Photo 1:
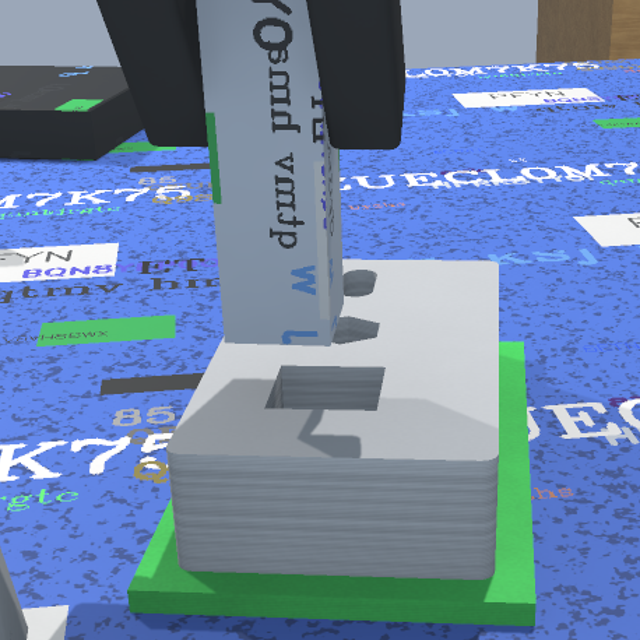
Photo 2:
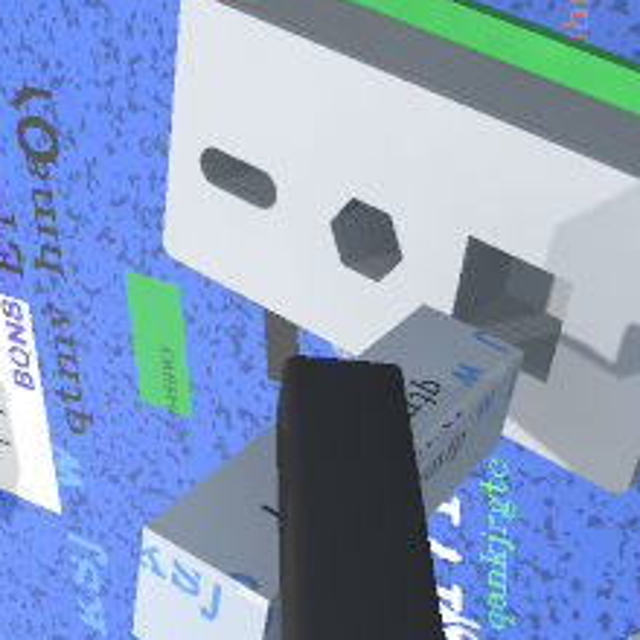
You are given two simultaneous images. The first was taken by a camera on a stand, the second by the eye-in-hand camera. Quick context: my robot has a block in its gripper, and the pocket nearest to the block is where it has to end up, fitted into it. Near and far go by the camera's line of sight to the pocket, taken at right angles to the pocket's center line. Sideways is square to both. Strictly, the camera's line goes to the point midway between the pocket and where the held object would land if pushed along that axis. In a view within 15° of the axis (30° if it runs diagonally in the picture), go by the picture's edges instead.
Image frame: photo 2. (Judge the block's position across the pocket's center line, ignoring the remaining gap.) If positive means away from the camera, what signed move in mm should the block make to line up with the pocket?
-5 mm

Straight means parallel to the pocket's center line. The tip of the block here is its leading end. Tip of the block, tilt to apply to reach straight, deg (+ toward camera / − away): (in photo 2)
2°

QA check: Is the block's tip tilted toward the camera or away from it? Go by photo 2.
The tip is tilted 2° away from the camera.

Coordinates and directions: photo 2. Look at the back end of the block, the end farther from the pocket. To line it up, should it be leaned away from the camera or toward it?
Away

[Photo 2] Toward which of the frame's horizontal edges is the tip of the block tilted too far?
Toward the top edge

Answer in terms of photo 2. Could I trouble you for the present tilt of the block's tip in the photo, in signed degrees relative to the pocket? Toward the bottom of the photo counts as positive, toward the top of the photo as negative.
-3°

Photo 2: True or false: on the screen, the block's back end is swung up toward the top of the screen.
False

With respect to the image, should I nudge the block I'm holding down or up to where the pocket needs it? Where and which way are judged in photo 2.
up
